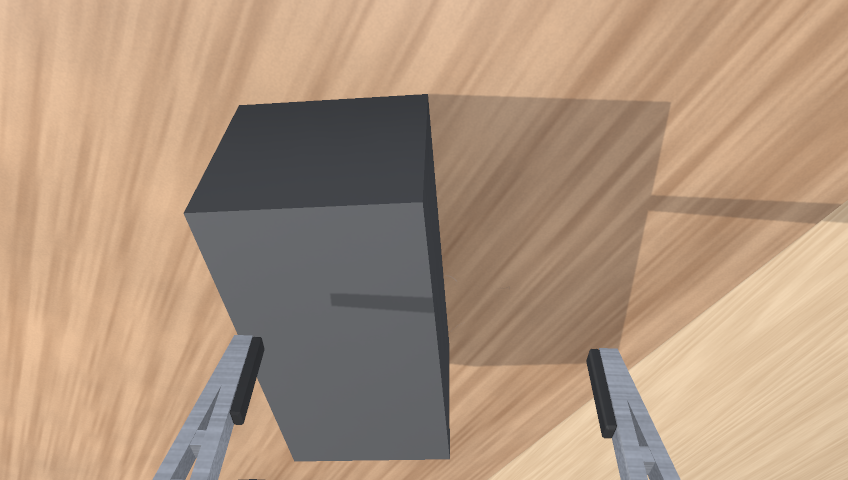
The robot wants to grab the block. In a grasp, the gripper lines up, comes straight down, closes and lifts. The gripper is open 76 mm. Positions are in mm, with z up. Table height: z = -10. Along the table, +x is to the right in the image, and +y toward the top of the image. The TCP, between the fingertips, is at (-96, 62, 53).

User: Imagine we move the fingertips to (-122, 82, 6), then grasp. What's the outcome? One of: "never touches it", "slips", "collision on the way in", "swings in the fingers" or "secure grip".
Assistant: secure grip

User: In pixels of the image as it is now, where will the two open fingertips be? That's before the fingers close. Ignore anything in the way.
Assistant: (193, 155) and (473, 164)

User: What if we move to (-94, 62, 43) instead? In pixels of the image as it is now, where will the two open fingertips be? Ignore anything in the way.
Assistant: (280, 309) and (587, 320)

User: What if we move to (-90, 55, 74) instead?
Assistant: (272, 439) and (624, 452)

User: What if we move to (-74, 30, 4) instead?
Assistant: (381, 287) and (612, 295)

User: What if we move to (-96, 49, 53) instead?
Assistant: (273, 375) and (577, 386)
